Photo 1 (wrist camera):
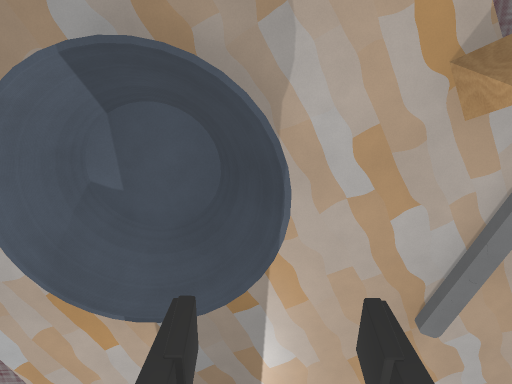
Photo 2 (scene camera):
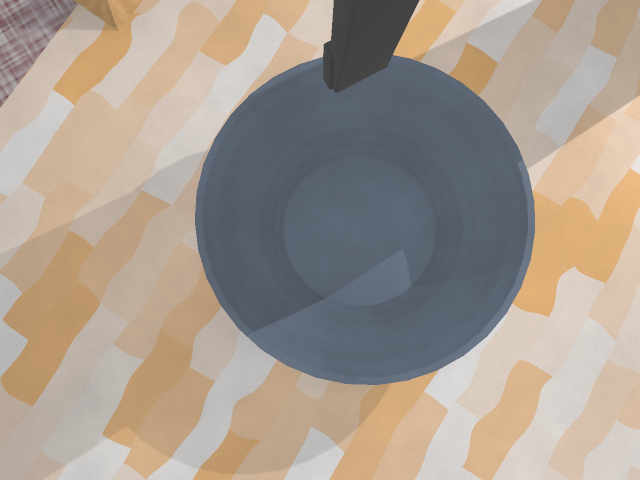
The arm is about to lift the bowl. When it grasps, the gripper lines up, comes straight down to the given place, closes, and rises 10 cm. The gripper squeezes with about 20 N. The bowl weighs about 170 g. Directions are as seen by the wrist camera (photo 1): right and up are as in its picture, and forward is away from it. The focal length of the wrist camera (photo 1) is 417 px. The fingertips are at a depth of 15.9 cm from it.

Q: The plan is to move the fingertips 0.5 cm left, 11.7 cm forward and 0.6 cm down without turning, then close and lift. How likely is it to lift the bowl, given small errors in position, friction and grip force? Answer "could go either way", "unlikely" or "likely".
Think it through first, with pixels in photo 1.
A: Open fingertips: (214, 276) and (307, 277)
Their height above the table: 2.5 cm
Way in: a finger hits the bowl at (205, 313).
Answer: unlikely

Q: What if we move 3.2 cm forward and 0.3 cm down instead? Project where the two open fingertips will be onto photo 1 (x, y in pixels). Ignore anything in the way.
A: (207, 306) and (342, 308)

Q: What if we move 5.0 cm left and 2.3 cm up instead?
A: (65, 263) and (227, 265)

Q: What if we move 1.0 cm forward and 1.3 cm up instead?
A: (200, 282) and (353, 283)

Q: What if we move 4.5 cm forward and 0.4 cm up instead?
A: (210, 285) and (336, 286)

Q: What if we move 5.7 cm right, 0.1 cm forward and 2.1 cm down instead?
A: (345, 376) and (505, 378)

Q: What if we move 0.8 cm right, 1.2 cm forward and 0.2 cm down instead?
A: (221, 318) and (372, 320)
